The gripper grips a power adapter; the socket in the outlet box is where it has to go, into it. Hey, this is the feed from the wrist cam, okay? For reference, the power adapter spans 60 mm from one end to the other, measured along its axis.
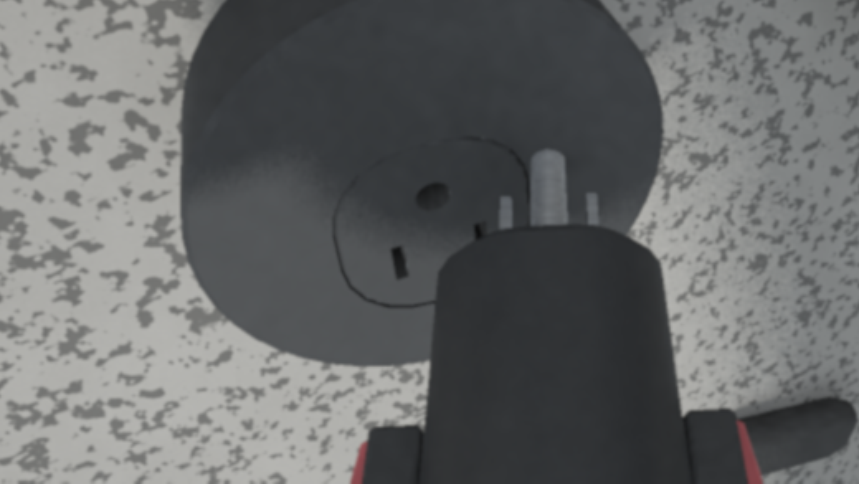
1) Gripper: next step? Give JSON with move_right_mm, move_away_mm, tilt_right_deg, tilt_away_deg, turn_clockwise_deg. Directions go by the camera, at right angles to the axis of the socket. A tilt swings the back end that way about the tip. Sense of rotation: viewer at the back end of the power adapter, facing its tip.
{"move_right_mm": -17.2, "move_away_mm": 3.3, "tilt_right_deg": 20, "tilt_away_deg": -5, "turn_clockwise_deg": 0}
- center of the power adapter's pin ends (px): (548, 184)
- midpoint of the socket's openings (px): (437, 226)
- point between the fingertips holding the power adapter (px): (554, 430)
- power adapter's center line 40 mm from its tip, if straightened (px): (667, 413)
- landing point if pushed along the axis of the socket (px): (537, 162)
